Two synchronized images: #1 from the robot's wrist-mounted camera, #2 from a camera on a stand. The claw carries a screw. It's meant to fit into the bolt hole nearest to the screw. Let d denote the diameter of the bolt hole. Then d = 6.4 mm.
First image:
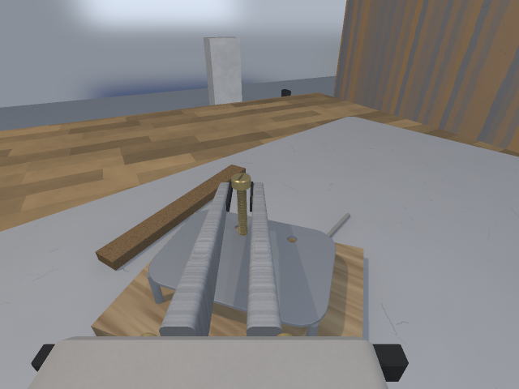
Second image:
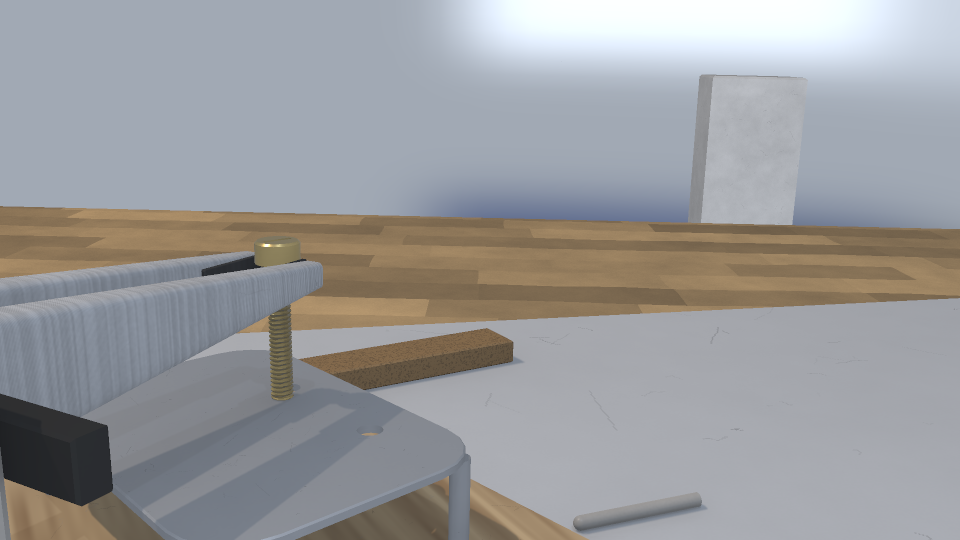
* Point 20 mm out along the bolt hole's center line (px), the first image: (238, 203)
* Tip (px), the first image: (243, 233)
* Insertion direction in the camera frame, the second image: [-0.02, 0.97, 0.24]
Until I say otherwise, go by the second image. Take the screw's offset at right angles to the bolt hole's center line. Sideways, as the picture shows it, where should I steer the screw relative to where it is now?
Further right
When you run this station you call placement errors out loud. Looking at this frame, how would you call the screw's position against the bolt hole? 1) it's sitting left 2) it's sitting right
1
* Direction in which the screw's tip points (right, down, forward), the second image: [-0.02, 0.97, 0.24]
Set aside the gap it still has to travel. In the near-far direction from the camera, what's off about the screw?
It's too near the camera.
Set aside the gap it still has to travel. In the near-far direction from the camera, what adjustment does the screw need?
Move it farther from the camera.
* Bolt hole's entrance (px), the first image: (239, 227)
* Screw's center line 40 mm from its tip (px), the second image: (277, 248)
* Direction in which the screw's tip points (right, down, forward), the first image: [0.00, 0.85, 0.53]
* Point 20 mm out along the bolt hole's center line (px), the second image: (286, 317)
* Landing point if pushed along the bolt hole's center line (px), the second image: (282, 397)
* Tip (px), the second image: (282, 396)
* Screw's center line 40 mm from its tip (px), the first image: (241, 180)
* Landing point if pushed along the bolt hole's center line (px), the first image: (243, 233)
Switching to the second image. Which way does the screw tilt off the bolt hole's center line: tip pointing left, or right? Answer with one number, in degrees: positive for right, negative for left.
0
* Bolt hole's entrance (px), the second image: (288, 387)
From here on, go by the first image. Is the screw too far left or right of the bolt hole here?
right
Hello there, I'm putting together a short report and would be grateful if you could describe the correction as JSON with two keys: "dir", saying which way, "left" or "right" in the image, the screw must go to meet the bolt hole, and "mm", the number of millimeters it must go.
{"dir": "left", "mm": 2.5}
